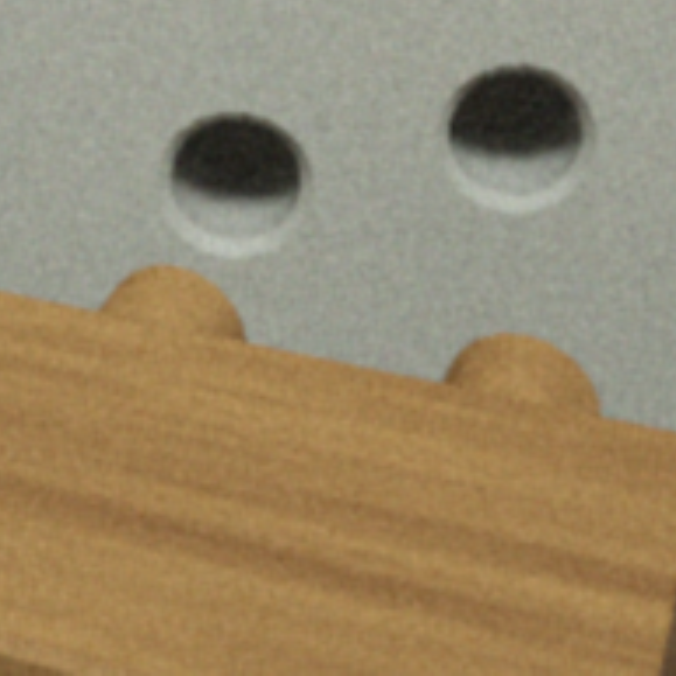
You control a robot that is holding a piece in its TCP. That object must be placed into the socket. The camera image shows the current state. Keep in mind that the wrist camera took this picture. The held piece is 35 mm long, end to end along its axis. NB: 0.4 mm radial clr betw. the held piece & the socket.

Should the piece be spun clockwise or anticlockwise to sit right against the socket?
anticlockwise
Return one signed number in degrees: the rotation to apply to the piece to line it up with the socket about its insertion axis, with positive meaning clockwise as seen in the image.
-12
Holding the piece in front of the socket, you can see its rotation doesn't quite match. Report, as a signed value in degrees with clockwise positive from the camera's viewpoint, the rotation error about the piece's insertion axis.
+12 degrees
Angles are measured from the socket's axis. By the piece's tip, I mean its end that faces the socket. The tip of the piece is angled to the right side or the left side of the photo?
It is angled to the right side.
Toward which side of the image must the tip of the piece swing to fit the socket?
Left
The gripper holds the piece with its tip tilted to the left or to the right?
The tip is tilted to the right.
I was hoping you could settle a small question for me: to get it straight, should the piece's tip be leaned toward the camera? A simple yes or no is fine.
No
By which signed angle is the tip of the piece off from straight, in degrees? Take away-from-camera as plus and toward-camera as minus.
-3°
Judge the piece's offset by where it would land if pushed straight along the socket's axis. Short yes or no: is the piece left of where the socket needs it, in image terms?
Yes
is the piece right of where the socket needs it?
no
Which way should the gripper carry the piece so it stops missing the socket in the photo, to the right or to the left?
It should carry it to the right.
